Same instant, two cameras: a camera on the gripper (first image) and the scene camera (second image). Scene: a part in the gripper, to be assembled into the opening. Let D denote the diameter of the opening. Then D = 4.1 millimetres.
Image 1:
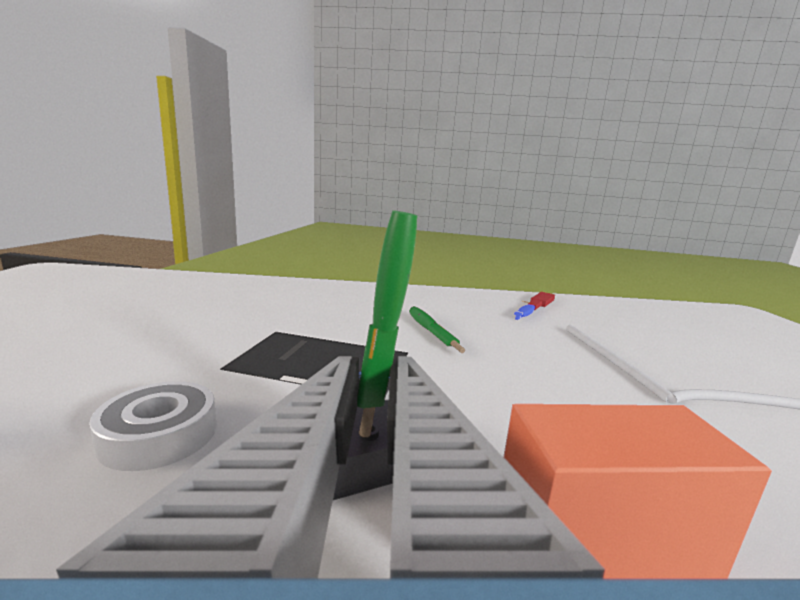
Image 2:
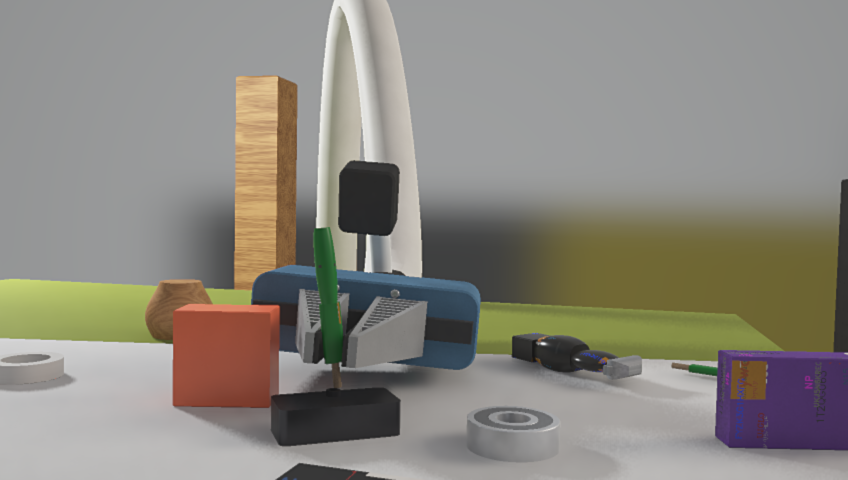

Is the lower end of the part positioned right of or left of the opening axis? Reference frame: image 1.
Left

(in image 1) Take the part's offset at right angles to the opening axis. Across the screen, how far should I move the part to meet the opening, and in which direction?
1.5 mm to the right

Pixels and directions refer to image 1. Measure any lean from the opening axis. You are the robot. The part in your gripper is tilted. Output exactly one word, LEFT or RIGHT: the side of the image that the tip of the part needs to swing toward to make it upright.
RIGHT

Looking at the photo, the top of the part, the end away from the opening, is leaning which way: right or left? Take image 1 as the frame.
right

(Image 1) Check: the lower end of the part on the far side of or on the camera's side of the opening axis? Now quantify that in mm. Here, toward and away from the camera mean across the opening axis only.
3.4 mm to the camera's side

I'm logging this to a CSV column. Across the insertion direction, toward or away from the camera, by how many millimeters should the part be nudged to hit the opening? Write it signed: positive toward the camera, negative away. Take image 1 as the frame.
-3.4
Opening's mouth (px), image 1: (369, 428)
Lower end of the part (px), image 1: (364, 433)
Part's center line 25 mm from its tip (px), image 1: (377, 366)
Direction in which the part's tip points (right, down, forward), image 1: [-0.18, 0.94, 0.29]
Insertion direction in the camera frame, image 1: [-0.07, 0.95, 0.30]
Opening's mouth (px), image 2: (333, 389)
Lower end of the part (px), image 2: (337, 387)
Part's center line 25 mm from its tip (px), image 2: (332, 332)
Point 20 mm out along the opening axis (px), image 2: (334, 345)
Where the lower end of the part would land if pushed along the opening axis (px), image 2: (337, 387)
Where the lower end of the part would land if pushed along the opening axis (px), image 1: (364, 434)
